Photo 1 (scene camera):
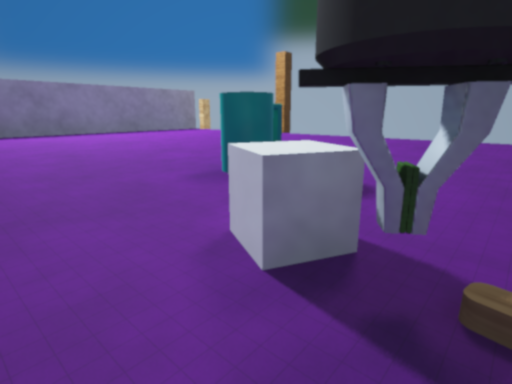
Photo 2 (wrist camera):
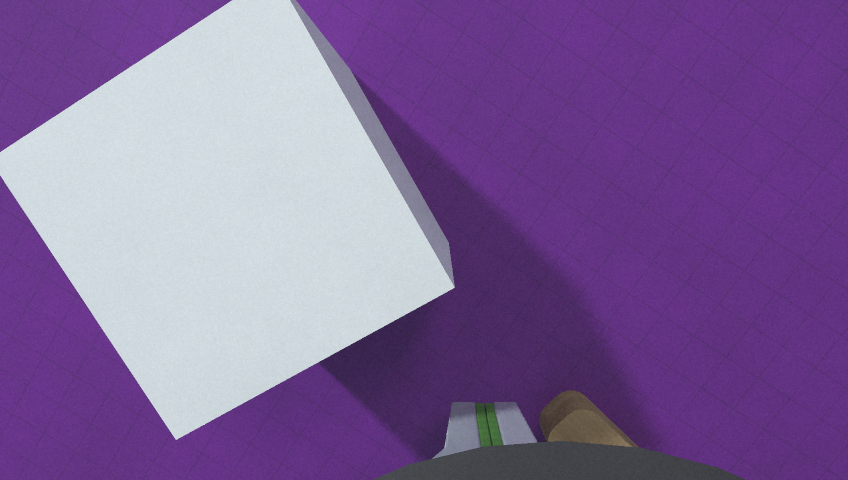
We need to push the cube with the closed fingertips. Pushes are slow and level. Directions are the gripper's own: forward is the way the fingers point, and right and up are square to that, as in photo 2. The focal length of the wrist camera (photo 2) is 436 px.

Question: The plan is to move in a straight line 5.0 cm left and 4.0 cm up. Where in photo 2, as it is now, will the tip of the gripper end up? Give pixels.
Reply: (278, 273)

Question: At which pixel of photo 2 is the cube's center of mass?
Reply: (283, 212)

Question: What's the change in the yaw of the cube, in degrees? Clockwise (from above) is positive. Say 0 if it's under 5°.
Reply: 29
